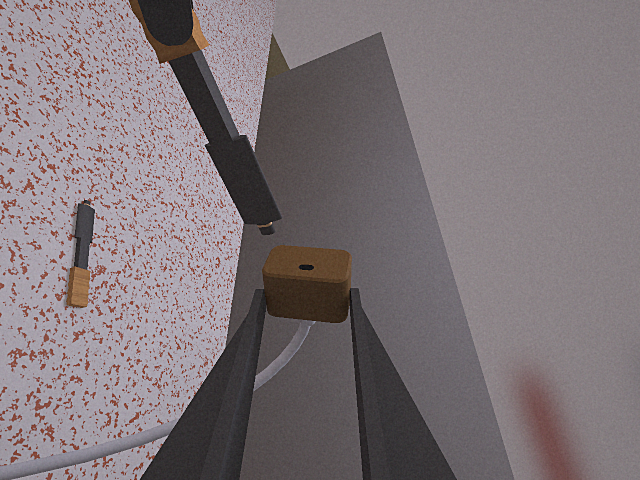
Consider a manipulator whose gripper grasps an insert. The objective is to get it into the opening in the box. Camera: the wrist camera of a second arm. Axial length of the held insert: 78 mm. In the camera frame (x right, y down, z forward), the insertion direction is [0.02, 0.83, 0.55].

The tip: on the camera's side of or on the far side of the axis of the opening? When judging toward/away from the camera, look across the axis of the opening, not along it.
Far side
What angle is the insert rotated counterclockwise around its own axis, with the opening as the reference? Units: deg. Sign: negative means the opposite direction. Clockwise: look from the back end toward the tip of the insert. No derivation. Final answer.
-7
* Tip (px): [268, 232]
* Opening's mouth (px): [306, 267]
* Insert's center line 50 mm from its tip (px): [189, 65]
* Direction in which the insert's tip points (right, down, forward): [0.30, 0.78, 0.55]
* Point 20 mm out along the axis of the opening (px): [303, 213]
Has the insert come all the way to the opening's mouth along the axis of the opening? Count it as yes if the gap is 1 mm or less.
No
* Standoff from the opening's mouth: 12.9 mm
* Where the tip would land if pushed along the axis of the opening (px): [272, 265]
